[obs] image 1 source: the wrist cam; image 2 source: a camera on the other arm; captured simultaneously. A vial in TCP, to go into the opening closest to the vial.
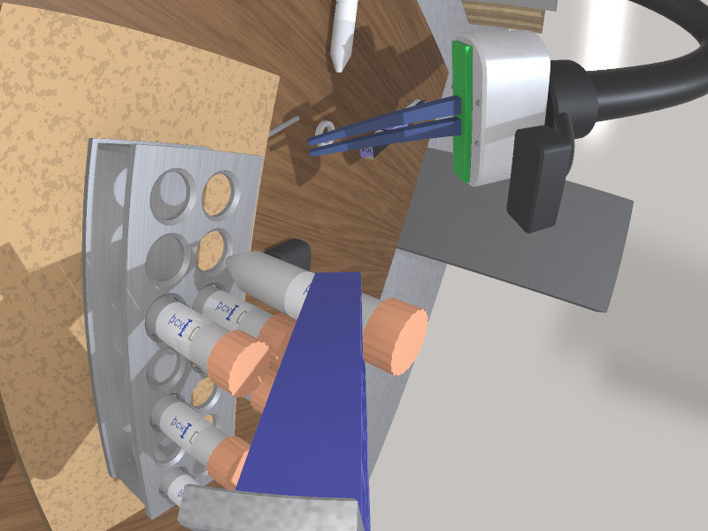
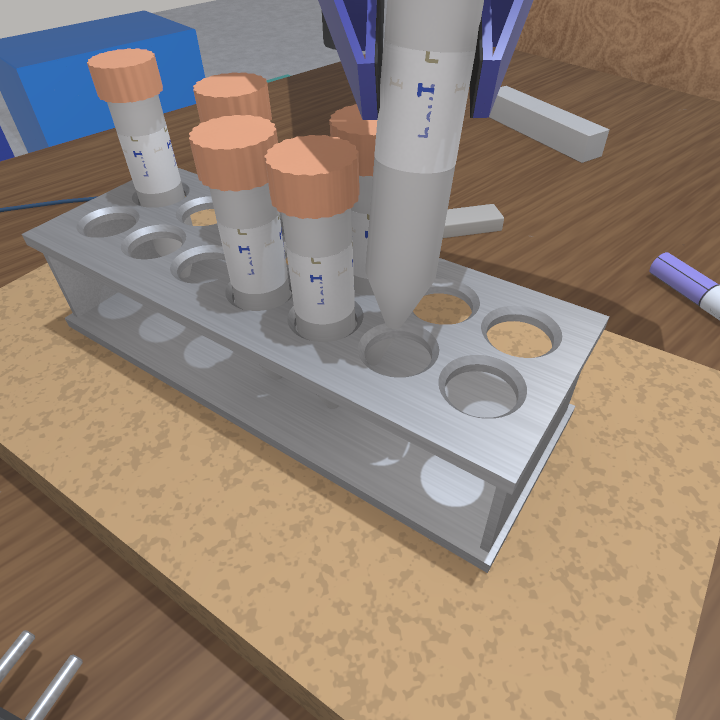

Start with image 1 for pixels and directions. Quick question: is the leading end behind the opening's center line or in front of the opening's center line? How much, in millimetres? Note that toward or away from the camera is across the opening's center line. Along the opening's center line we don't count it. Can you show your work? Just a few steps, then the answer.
Image 1: leading end at [229, 260], opening at [214, 252]
Image 2: leading end at [393, 324], opening at [398, 348]
Let g be the gap along the axis, d the offset away from image 1's camera, and s the offset downward in image 1
s ≈ 0.9 mm
In image 1 it looks 7.8 mm out along the axis: 0.71 g + 0.7 d = 7.8
In image 2 it looks 7.0 mm out along the axis: 0.73 g - 0.41 d + 0.55 s = 7.0
Solving: g = 9.7 mm, d = 1.3 mm
=> 1.3 mm behind
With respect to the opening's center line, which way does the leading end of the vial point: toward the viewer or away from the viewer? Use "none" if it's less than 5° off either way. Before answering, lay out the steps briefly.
If it were straight, the vial would be seen about 48° from end-on
It's seen about 41° from end-on
Its back end leans 48 - 41 = 7° toward the viewer, so its leading end points away from the viewer
=> away
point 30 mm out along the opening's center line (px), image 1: [259, 271]
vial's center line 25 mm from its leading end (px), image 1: [263, 276]
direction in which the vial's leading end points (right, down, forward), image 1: [-0.79, -0.29, 0.54]
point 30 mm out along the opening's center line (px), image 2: [401, 266]
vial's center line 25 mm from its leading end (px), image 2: [403, 247]
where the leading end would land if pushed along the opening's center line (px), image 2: [393, 348]
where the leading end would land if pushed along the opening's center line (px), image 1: [215, 255]
